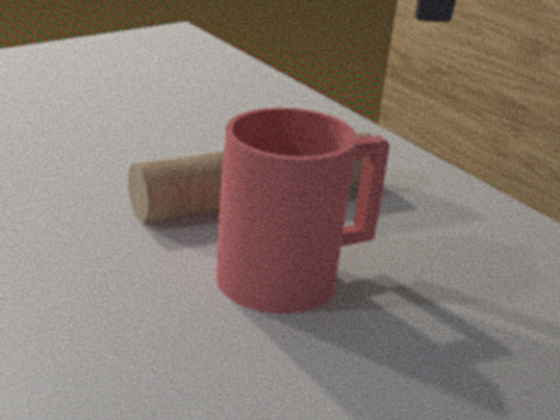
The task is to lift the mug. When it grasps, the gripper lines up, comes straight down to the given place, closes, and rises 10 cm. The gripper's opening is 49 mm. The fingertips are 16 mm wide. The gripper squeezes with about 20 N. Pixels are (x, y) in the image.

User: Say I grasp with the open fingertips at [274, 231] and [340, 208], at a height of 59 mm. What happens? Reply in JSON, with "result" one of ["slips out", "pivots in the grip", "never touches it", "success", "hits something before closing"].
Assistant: {"result": "hits something before closing"}
